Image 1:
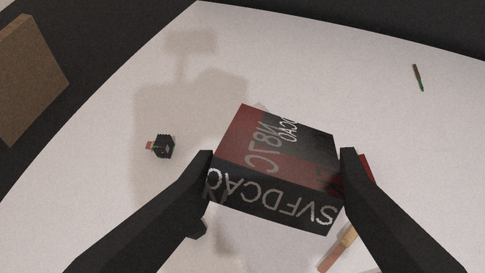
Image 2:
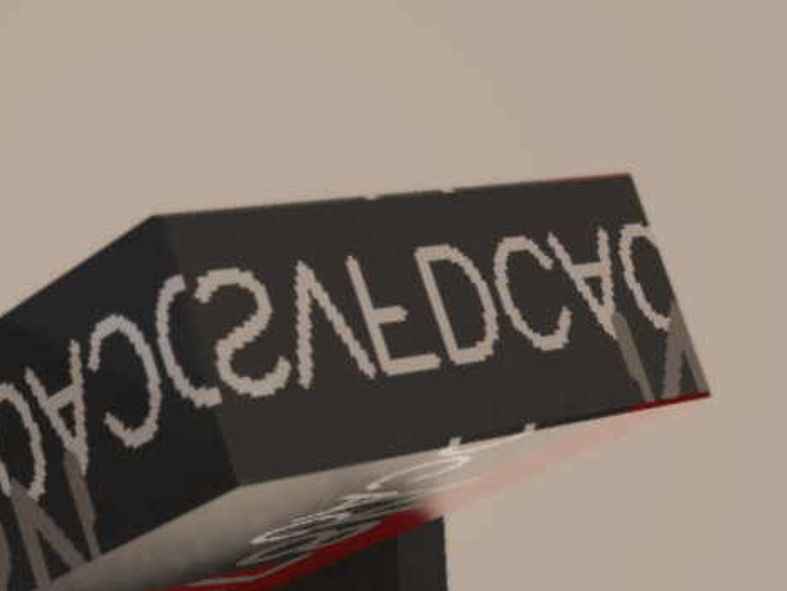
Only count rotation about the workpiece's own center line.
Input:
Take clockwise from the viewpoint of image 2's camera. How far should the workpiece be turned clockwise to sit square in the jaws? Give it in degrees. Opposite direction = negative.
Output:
22

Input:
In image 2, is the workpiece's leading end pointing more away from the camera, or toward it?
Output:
Toward

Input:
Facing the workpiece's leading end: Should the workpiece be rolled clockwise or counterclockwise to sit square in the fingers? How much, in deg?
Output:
22 deg clockwise

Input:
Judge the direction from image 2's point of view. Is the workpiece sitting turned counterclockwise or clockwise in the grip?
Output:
Counterclockwise

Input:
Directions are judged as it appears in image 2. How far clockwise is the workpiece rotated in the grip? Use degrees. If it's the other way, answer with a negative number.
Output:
-22
